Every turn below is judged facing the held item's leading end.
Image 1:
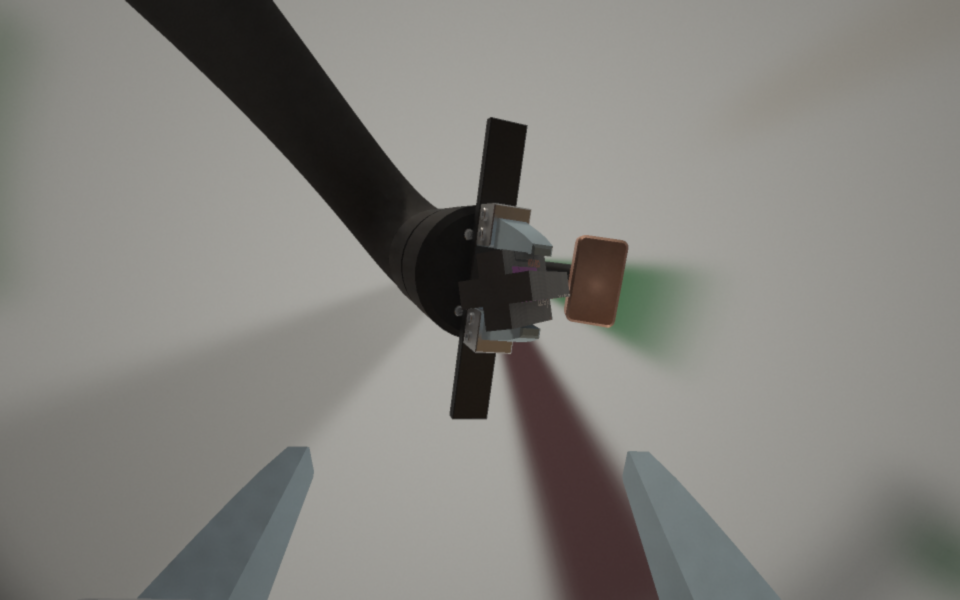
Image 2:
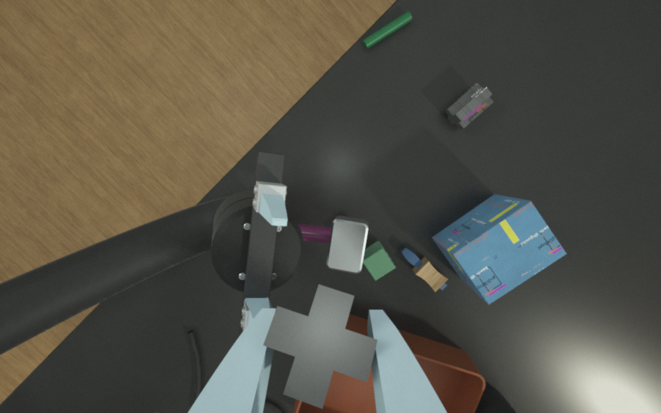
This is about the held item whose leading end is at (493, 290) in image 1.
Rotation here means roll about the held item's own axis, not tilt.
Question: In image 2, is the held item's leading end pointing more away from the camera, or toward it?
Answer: away

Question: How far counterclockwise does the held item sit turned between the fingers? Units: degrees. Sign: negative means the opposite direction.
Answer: 16.9
